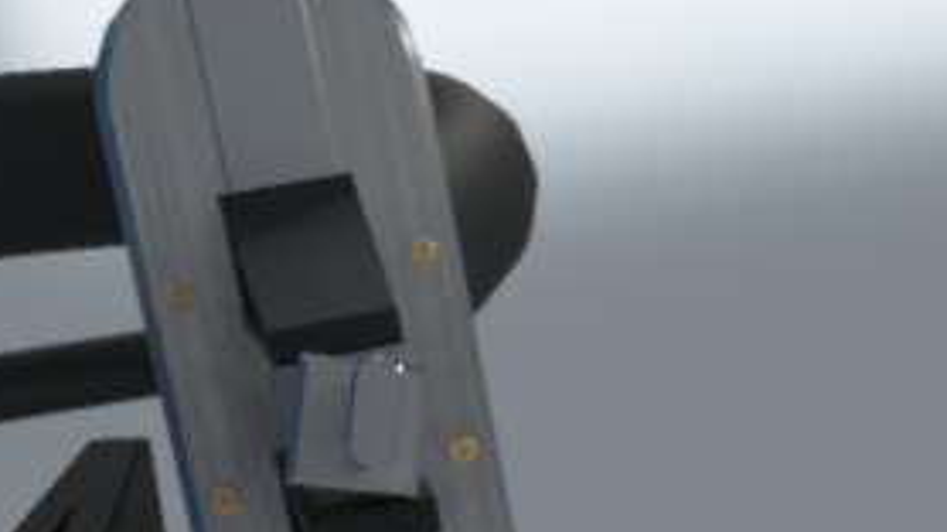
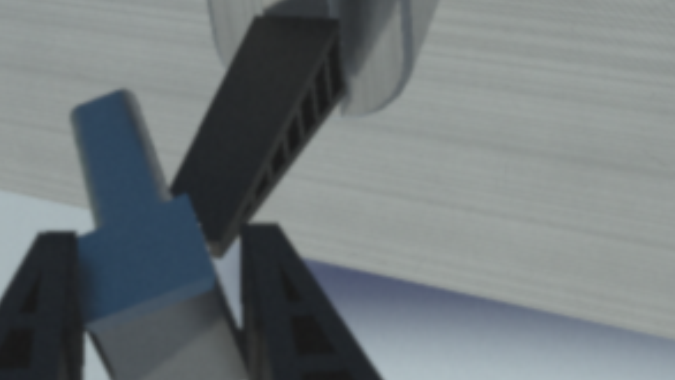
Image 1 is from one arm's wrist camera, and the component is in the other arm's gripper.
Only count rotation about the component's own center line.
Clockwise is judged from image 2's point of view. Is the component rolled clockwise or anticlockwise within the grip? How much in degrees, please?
Anticlockwise, 18°
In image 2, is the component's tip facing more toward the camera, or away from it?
Away
